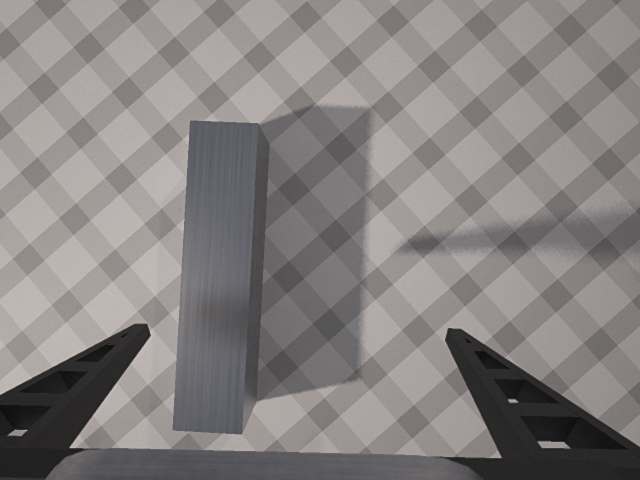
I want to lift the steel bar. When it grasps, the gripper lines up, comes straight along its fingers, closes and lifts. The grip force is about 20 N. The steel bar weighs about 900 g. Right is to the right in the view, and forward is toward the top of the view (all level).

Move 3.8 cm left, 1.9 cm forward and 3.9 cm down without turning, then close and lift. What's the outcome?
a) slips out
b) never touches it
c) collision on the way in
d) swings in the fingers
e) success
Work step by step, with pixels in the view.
Open fingertips: [125, 268] and [335, 271]
Their height above the table: 1.0 cm
Way in: clear.
The fingers overlap it by 1.8 cm from their tips.
Width at the pads: 3.1 cm
Once gripped, the pads press on it head-on.
Weight: about 900 g
Center of mass: [226, 272]
The pads can hold that.
Answer: e

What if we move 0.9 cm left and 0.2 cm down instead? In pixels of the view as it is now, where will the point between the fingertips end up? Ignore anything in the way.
[273, 329]

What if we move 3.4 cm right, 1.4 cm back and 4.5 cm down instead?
[369, 331]
